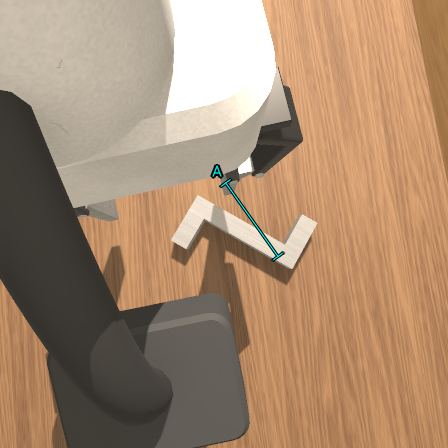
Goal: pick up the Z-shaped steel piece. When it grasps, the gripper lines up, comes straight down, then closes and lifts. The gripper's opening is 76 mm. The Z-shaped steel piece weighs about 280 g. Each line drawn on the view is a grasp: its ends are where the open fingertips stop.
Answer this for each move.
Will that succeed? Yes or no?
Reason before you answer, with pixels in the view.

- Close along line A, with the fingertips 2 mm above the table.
Open fingertips: [225, 183] and [278, 256]
Way in: a finger hits the Z-shaped steel piece at [297, 255].
Answer: No
